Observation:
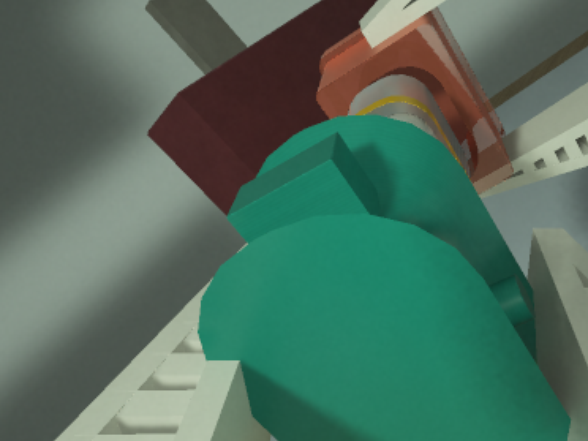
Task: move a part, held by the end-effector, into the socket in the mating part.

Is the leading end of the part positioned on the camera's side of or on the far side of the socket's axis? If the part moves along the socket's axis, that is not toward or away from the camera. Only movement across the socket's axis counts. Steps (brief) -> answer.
Leading end at (409, 141), socket at (418, 136)
Gap along the axis ≈ 10.5 mm
Pushed straight in, it lands at (408, 124)
Its miss has a component of 13.7 px towards the camera
Scale that way ≈ 4.12 px/mm
Offset = 13.7 / 4.12 = 3.3 mm
So: camera's side
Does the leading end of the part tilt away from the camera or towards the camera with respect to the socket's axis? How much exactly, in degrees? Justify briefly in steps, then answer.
Leading end at (409, 141)
50 mm back along its center line: (412, 275)
If it were straight, that would be at (417, 272)
The difference has a component of 2.3 px away from the camera
At about 5.56 px/mm, that's 2.3 / 5.56 = 0.4 mm
Its rear end leans asin(0.4 / 50) = 0° that way
So: 0°
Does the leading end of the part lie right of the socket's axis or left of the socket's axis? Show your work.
Leading end at (409, 141), socket at (418, 136)
Gap along the axis ≈ 10.5 mm
Pushed straight in, it lands at (408, 124)
Its miss has a component of 9.0 px left
Scale that way ≈ 4.34 px/mm
Offset = 9.0 / 4.34 = 2.1 mm
So: left
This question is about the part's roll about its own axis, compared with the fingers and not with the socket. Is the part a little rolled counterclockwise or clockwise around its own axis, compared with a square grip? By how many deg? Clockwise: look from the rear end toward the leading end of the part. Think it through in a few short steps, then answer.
Across its leading end, its midline runs from (374, 160) to (446, 122)
Square in the fingers, that would run from (368, 142) to (450, 141)
So it's rolled about 29° counterclockwise
So: 29° counterclockwise
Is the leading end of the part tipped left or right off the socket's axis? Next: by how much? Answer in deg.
1° right
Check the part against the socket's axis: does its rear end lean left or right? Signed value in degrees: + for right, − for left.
-1
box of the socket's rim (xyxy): [356, 66, 478, 199]
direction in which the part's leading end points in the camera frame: [0.00, -0.56, 0.83]
